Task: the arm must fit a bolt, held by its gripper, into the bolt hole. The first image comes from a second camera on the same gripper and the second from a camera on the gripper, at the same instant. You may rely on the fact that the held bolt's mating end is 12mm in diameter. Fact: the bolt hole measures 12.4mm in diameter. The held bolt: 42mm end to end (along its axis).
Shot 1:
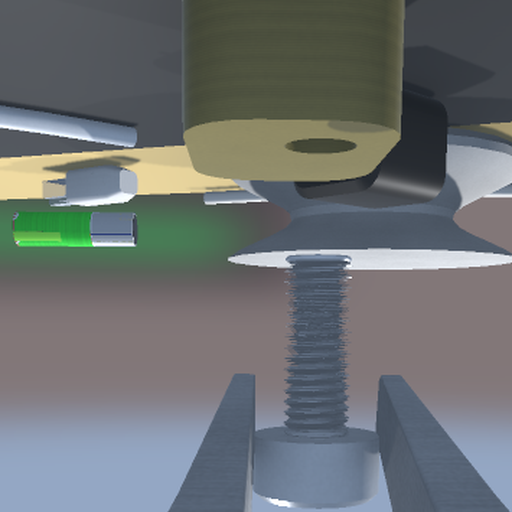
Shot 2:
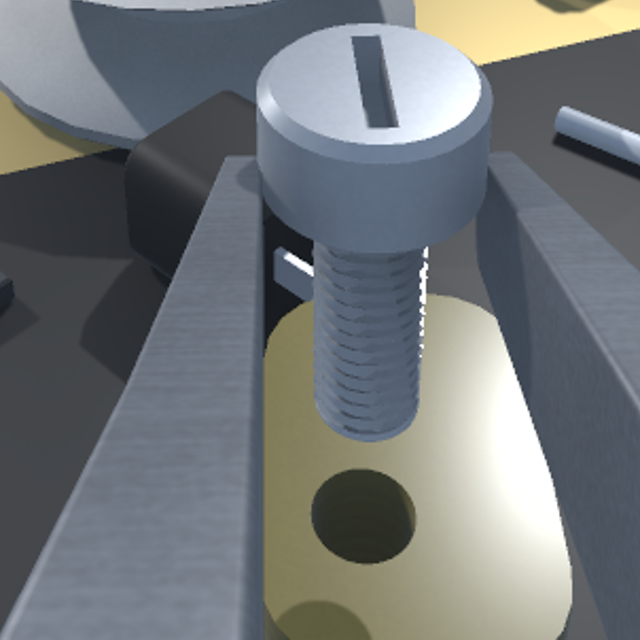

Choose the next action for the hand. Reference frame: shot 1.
It's lined up and straight, so push it straight in.
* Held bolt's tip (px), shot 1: [318, 256]
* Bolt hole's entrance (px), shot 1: [320, 146]
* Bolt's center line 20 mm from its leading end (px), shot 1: [317, 371]
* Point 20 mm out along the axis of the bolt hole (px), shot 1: [318, 265]
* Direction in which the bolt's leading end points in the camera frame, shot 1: [0.01, -0.99, -0.14]
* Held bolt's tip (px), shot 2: [366, 400]
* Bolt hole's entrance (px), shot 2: [363, 514]
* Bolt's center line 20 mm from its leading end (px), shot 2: [369, 260]
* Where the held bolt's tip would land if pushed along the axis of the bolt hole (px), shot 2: [363, 514]
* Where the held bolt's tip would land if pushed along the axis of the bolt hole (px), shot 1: [320, 146]
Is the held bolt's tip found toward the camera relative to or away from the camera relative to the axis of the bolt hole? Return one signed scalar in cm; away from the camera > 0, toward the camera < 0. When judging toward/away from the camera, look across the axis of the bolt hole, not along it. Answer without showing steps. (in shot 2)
0.0
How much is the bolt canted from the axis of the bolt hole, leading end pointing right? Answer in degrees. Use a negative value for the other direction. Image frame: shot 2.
0
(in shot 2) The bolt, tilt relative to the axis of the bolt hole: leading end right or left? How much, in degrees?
0°
